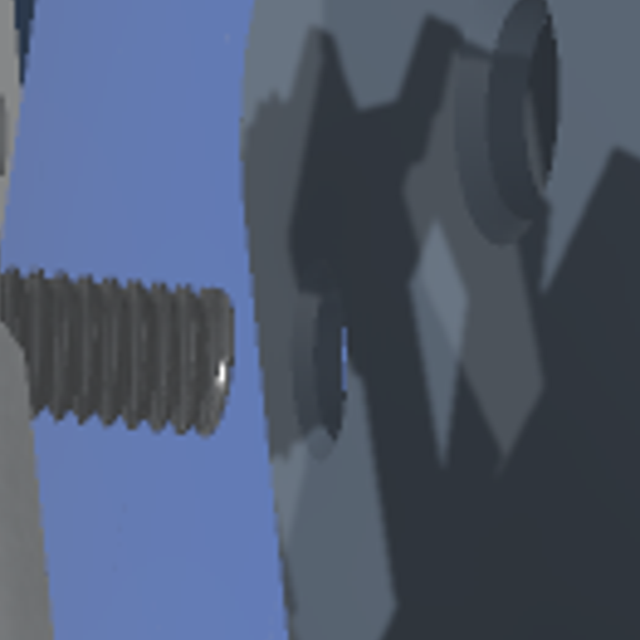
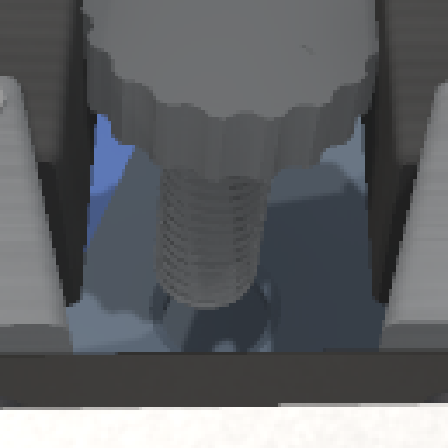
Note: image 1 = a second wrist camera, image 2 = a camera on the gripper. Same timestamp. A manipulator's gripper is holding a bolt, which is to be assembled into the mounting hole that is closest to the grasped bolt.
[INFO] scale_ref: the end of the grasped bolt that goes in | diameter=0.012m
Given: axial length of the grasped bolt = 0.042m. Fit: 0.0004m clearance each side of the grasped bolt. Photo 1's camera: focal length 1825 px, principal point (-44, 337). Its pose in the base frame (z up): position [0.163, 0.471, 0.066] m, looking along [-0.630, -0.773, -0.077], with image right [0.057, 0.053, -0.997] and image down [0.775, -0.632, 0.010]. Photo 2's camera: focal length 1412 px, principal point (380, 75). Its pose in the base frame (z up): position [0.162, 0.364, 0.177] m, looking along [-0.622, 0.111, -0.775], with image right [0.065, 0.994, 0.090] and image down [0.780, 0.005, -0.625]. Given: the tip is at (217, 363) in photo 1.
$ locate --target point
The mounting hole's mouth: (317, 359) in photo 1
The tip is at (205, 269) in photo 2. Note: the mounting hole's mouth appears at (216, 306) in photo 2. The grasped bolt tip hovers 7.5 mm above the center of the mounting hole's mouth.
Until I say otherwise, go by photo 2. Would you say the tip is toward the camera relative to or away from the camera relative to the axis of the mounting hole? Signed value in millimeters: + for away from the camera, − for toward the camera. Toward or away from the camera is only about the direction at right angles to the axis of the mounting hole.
+1
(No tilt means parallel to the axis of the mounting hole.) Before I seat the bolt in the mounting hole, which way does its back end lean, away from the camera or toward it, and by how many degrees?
Away from the camera, by 5 degrees.
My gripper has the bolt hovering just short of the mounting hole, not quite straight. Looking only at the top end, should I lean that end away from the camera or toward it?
Toward the camera.
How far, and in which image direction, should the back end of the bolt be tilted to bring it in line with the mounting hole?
4° to the left
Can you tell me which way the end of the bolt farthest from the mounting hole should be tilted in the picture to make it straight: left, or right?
Left
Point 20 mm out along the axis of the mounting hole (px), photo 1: (59, 362)
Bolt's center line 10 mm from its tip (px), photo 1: (89, 349)
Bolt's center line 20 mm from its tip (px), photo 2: (218, 156)
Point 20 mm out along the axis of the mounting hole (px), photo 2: (216, 215)
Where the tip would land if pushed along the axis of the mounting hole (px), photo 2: (205, 301)
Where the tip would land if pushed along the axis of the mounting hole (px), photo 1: (312, 362)
